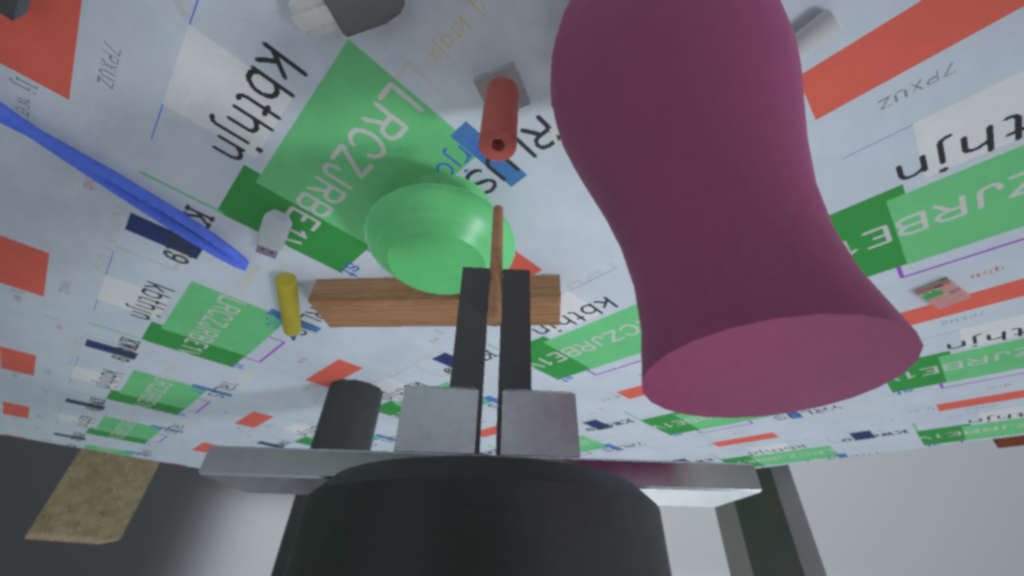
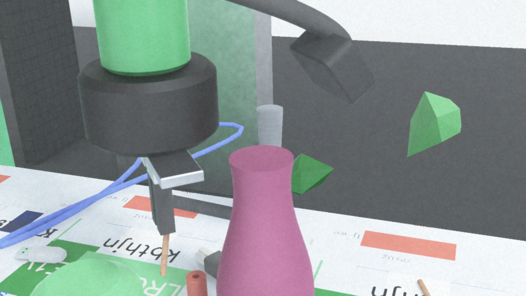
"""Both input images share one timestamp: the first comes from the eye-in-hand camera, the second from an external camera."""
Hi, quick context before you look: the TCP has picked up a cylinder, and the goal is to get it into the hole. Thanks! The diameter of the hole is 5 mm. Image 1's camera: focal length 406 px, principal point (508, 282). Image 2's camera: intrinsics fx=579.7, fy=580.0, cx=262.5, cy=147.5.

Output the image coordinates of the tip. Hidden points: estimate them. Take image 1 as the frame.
(498, 209)

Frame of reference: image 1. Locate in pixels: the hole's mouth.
(497, 145)

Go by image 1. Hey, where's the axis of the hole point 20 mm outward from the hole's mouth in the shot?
(494, 181)

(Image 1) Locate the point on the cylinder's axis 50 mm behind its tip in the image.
(494, 302)

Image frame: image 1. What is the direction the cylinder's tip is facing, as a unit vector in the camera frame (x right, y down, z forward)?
[0.00, -0.69, 0.72]

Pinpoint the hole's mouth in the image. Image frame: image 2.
(195, 275)

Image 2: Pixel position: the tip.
(163, 273)

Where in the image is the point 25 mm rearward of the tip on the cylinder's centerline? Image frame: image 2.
(165, 241)

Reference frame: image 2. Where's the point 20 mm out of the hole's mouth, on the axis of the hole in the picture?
(193, 251)

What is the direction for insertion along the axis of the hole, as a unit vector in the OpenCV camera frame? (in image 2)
[0.03, 0.92, 0.40]

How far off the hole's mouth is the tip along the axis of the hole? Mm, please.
9.4 mm

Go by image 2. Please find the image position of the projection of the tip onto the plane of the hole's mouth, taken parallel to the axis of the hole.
(164, 285)

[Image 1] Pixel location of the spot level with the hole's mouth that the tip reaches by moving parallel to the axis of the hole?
(499, 193)

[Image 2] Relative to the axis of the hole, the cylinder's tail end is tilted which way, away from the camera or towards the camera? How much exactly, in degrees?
0 degrees

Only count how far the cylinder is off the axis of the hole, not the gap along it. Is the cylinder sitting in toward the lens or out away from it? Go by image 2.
in
